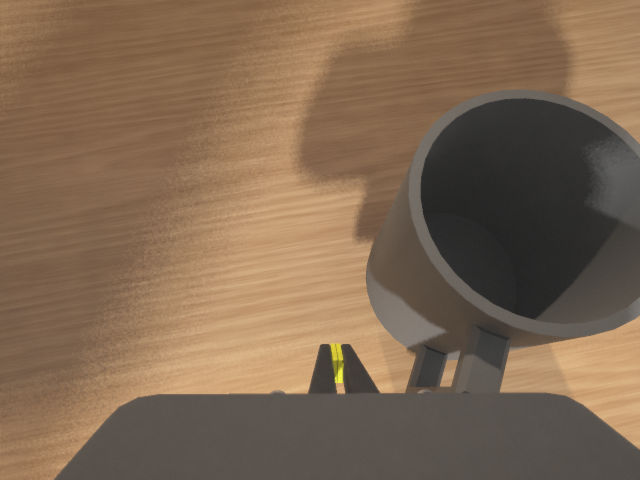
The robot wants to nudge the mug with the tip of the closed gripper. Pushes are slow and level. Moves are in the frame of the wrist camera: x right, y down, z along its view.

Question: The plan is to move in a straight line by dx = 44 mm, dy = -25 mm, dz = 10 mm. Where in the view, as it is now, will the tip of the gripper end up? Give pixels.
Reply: (445, 283)

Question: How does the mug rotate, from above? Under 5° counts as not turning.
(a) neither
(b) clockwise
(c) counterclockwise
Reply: a

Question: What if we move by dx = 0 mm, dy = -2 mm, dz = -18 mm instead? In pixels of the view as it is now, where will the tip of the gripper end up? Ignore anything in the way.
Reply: (337, 363)
